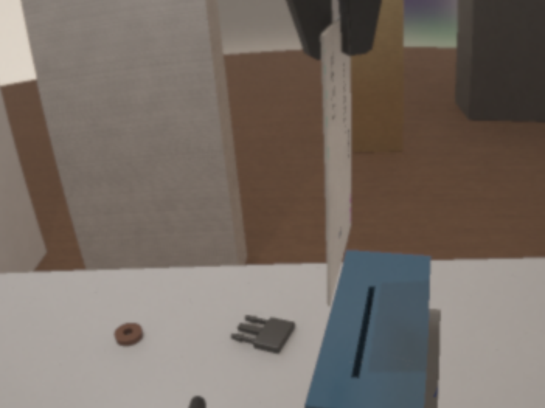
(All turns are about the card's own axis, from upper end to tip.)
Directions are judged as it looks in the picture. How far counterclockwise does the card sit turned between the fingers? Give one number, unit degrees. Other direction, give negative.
-29
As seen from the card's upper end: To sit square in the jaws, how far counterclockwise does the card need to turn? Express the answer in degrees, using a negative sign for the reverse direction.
29
